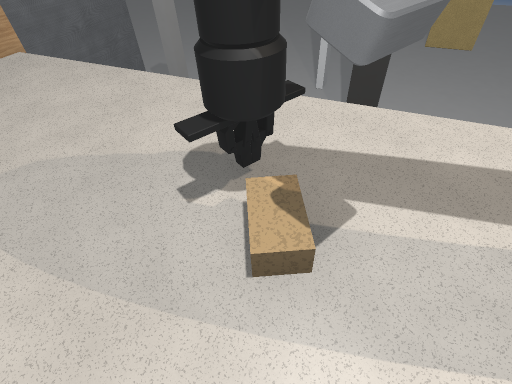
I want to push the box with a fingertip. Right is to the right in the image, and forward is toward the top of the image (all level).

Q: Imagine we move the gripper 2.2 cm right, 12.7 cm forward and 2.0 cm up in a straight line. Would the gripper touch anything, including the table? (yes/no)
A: no
